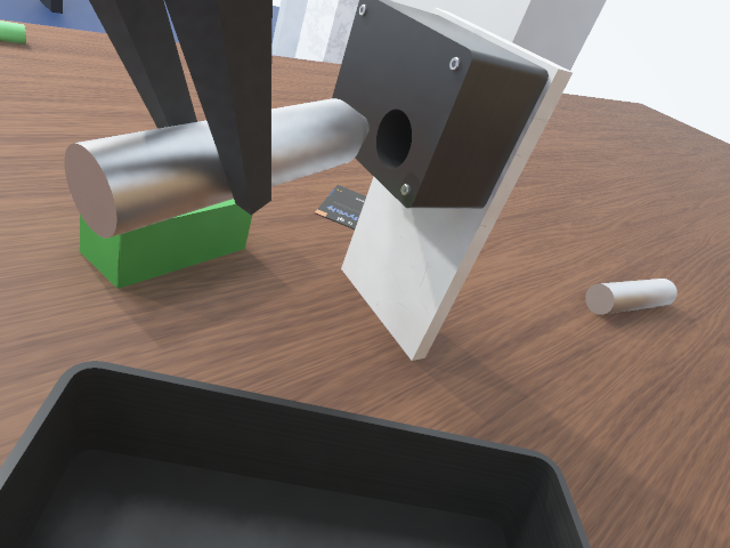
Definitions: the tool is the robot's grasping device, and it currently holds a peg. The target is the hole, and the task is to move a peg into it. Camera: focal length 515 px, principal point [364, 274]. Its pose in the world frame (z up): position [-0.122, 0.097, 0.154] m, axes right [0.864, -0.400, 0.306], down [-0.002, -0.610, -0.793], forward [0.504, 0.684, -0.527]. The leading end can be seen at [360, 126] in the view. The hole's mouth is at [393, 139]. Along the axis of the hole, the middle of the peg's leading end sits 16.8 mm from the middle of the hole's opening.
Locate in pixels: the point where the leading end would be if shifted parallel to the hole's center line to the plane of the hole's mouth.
[399, 131]

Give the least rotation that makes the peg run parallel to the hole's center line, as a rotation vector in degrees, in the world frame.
[-1, 6, -20]

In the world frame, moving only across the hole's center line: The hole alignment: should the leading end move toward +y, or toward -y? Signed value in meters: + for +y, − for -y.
0.002

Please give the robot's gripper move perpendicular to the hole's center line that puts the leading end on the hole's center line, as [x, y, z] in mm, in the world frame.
[-0.2, 1.9, -4.0]

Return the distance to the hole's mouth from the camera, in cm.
19.1 cm

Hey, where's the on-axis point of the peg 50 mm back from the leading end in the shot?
[243, 154]

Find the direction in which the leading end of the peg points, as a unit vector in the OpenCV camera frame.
[0.62, -0.35, 0.70]

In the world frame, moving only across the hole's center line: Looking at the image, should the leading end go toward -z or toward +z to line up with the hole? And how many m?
-z, 0.004 m

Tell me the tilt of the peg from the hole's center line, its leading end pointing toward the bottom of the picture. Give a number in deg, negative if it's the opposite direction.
-12.7

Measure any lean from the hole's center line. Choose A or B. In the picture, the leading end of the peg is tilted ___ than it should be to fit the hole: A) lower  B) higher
B

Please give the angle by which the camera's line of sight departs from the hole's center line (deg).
52.1 deg

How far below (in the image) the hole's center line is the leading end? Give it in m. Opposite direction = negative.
-0.003

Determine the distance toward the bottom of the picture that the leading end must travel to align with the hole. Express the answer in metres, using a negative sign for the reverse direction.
0.003

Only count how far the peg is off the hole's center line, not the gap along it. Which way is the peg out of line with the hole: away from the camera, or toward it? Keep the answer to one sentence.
It is out of line toward the camera.

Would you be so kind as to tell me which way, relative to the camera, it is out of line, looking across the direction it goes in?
Toward the camera

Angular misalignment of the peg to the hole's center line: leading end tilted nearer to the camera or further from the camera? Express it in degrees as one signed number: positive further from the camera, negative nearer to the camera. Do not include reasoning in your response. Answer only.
17.2

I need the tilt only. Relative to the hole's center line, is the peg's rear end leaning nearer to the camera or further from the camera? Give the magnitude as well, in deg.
nearer, 17.2 deg
